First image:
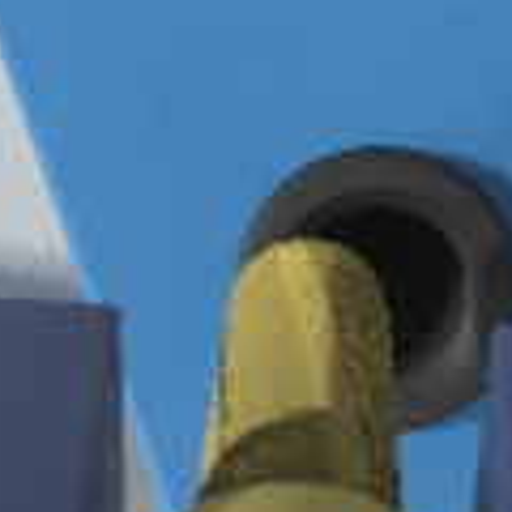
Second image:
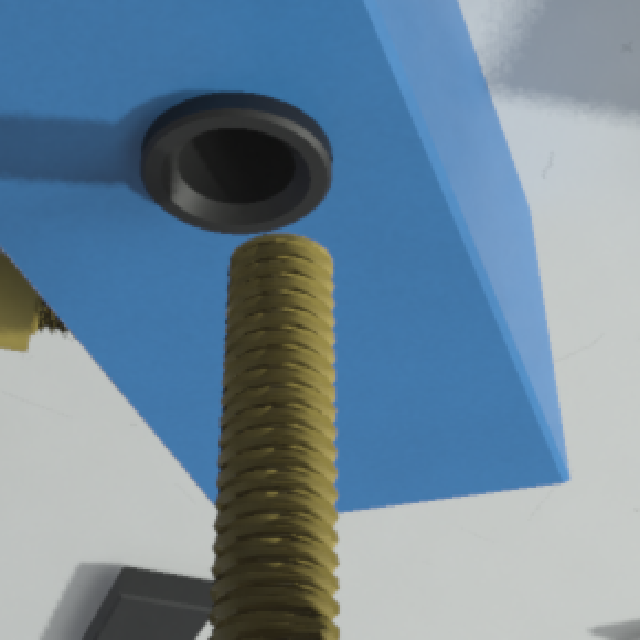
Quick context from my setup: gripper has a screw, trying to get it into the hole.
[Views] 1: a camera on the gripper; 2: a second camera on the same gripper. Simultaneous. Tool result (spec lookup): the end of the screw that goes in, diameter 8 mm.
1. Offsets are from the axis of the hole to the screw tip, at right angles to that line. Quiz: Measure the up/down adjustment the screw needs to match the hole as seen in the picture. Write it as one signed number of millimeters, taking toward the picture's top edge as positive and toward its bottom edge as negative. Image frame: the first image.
-1.0 mm
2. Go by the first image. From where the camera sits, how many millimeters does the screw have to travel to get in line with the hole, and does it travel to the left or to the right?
3.6 mm, to the right
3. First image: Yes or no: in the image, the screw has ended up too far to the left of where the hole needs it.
Yes
